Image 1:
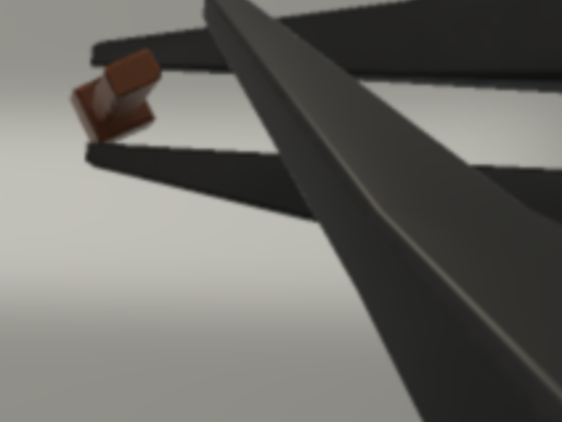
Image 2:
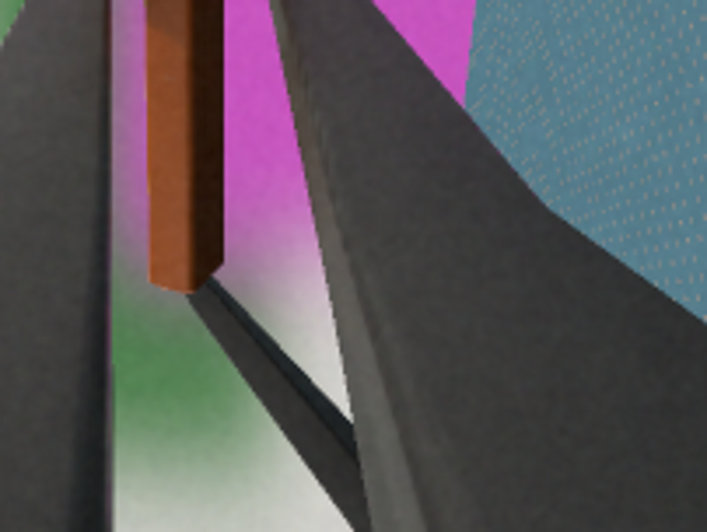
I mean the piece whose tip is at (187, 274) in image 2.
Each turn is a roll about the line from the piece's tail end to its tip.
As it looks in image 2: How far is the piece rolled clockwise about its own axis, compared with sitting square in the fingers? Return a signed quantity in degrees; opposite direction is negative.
29
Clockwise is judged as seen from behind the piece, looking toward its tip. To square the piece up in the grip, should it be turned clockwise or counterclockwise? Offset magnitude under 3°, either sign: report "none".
counterclockwise
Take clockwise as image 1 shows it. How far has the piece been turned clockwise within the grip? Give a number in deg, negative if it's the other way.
-29
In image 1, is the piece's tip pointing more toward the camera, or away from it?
toward
